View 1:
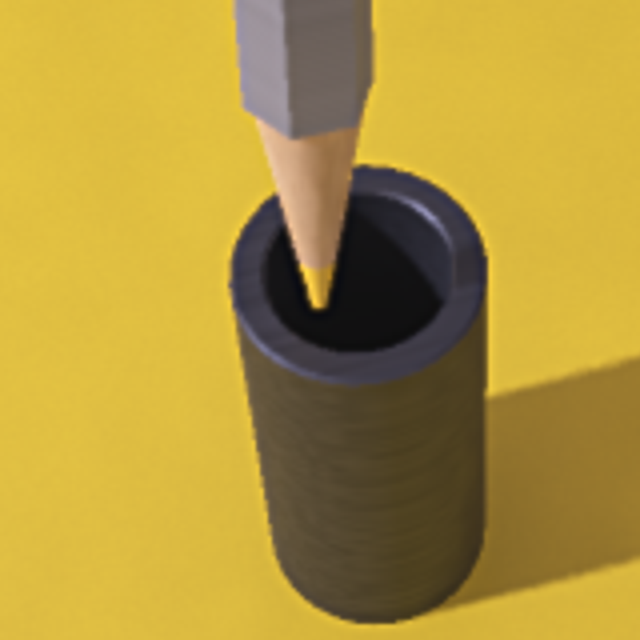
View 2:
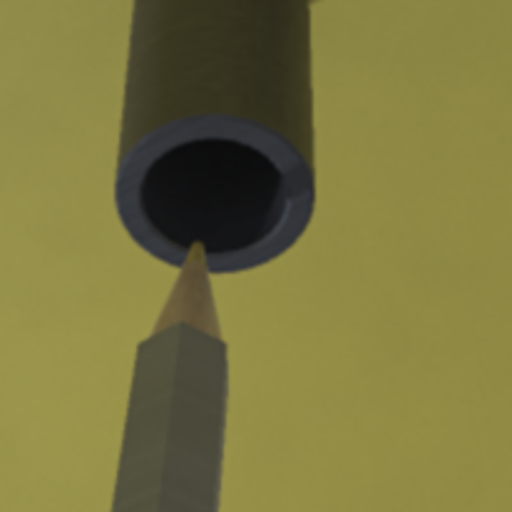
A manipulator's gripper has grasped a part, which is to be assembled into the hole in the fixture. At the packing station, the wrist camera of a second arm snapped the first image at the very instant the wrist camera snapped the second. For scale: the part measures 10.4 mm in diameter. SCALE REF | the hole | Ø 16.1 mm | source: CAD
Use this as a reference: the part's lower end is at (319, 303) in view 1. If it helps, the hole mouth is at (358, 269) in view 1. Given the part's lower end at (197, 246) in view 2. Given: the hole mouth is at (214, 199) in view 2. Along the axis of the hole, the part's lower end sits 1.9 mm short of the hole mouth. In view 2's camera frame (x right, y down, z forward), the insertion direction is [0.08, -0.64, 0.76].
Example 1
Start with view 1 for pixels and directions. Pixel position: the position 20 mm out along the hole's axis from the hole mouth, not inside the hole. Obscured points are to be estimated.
(348, 134)
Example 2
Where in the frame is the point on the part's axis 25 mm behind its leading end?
(308, 88)
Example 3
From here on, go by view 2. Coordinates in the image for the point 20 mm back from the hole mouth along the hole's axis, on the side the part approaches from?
(209, 317)
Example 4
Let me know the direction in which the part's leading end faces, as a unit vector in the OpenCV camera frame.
[0.12, -0.51, 0.86]
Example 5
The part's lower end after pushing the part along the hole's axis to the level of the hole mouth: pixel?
(198, 235)
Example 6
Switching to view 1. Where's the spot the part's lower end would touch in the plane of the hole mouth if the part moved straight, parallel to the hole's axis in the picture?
(320, 315)
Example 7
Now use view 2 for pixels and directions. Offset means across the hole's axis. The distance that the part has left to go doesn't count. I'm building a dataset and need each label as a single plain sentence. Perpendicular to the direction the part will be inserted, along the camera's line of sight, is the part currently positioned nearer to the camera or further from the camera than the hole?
It is positioned further from the camera.
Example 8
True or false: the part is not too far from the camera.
False
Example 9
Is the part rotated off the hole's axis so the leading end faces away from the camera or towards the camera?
away
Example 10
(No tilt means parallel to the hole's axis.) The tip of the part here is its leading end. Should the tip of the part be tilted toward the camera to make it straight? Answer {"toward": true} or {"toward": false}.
{"toward": true}
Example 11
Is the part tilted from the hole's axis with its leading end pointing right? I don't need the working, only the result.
yes
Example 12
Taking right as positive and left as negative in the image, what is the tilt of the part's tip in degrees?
2°
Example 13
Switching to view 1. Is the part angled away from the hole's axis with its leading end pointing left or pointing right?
left
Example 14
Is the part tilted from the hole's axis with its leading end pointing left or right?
left
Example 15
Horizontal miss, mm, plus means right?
-4 mm
